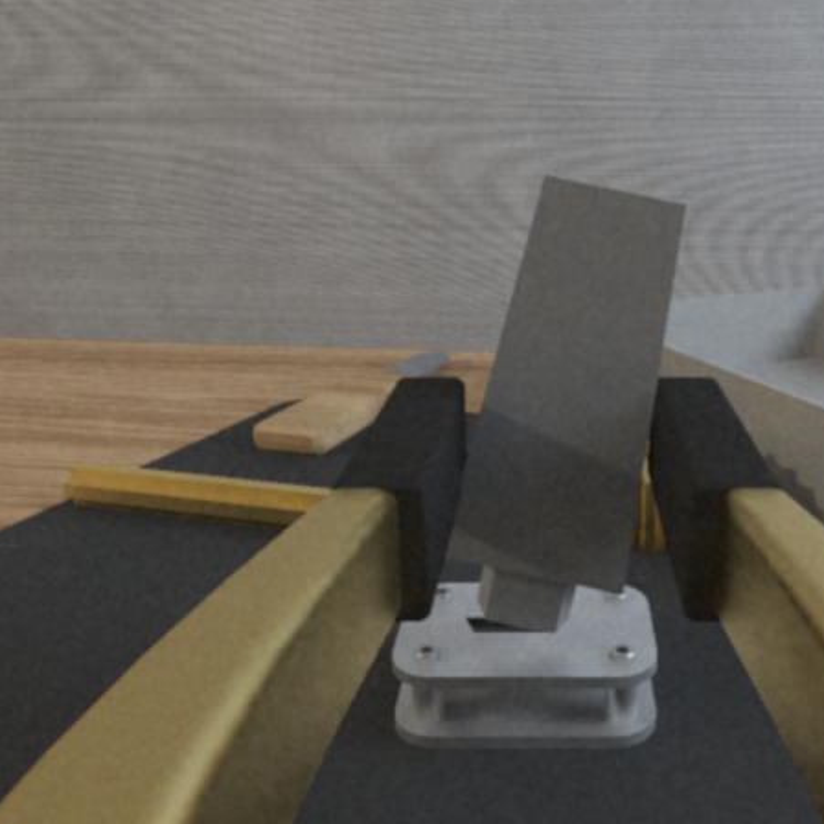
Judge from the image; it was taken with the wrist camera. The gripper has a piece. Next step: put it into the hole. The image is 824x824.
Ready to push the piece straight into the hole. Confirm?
Not yet. Tilt the piece's rear end 12° to the left, pivoting on its lower end. Turn it 3° anticlockwise, as seen from its rear end. Move the piece 0.2 cm to the left and 0.7 cm further from the camera. Then slide it straight in.
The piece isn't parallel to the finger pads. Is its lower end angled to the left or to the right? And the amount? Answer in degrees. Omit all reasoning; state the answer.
12° left
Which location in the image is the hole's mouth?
(509, 624)
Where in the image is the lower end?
(520, 619)
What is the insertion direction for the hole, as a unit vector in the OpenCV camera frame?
[0.00, 0.97, 0.23]
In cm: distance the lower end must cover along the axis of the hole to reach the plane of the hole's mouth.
0.5 cm
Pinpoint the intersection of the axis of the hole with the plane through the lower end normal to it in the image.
(509, 597)
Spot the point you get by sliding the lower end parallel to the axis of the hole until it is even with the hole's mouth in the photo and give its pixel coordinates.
(521, 647)
